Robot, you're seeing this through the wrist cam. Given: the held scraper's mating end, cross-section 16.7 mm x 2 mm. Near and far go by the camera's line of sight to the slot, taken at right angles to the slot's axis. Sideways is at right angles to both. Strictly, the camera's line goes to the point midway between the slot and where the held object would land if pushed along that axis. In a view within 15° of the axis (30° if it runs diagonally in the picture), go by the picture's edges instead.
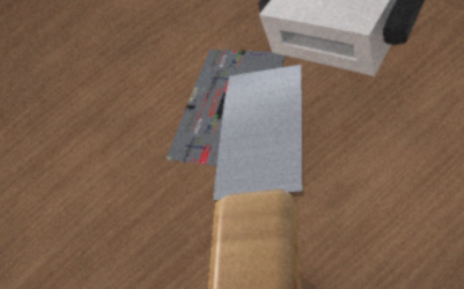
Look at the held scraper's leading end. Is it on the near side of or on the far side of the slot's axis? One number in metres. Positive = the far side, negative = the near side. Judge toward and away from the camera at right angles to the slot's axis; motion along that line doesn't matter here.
0.004

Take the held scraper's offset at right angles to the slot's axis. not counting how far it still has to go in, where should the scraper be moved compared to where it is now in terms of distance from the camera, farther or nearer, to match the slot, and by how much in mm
nearer, 4 mm

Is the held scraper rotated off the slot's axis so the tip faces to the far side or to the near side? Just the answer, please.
far side

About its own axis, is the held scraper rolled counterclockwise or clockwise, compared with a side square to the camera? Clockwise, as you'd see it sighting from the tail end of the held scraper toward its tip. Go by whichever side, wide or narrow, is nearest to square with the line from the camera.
counterclockwise

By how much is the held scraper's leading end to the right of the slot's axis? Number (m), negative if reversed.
-0.006

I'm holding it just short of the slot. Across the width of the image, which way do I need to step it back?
To the right.

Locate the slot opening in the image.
(316, 44)

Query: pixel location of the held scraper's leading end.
(265, 71)

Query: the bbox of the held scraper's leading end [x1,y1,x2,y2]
[229, 64, 301, 79]

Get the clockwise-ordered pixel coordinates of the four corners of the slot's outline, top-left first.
(278, 30), (352, 45), (355, 59), (283, 43)

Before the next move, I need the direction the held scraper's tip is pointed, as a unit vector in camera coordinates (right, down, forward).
[-0.02, -0.82, 0.57]

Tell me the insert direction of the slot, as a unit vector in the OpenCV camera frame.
[0.45, -0.79, 0.42]

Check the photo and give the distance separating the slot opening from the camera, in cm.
11.2 cm

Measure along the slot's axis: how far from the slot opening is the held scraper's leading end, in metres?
0.011 m

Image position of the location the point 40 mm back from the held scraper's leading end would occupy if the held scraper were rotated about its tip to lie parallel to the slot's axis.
(164, 223)
